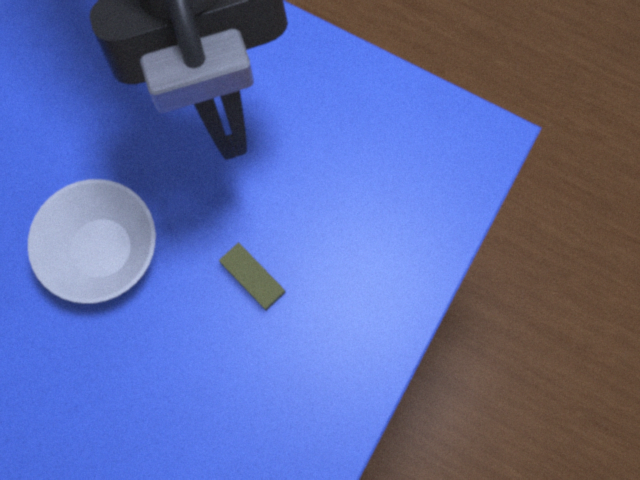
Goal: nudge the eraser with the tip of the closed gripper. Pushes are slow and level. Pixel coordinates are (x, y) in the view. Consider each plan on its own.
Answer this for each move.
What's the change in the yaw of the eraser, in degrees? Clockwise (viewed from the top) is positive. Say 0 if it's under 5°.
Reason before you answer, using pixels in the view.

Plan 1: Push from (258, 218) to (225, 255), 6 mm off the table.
Center of mass: (252, 276)
Looking along the push, its line passes 30 mm right of the center of mass.
Pushing on the right turns it counterclockwise.
Answer: -20

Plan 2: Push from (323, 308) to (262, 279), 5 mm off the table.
Center of mass: (252, 276)
Looking along the push, its line passes 2 mm right of the center of mass.
That leaves almost no lever to turn it.
Answer: 0

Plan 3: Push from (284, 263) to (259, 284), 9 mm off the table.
Center of mass: (252, 276)
Looking along the push, its line passes 10 mm left of the center of mass.
Pushing on the left turns it clockwise.
Answer: 31

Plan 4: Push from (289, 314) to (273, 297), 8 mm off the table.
Center of mass: (252, 276)
The line of the push goes through the center of mass.
That leaves almost no lever to turn it.
Answer: 0

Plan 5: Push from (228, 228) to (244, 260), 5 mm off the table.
Center of mass: (252, 276)
The line of the push goes through the center of mass.
That leaves almost no lever to turn it.
Answer: 0
